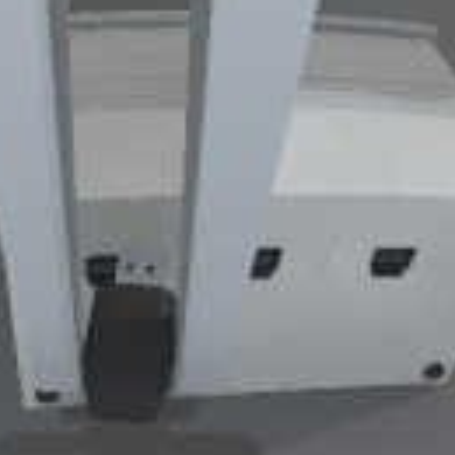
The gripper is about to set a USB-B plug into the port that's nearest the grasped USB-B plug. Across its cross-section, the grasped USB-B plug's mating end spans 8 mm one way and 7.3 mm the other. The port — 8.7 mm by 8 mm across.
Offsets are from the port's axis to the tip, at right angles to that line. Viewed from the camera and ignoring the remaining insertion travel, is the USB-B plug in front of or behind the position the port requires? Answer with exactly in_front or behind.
in_front
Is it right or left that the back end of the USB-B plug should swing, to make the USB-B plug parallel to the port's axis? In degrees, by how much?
12° right
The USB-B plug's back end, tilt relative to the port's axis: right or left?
left
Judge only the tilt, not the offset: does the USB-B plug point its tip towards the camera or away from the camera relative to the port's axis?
away
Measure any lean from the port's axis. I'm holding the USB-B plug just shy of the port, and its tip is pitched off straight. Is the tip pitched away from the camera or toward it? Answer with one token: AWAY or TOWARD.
AWAY
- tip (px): (143, 262)
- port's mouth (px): (108, 270)
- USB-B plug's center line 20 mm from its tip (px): (131, 342)
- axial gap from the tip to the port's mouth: 2.2 mm
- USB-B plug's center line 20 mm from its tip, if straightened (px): (158, 345)
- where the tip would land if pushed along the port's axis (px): (141, 253)
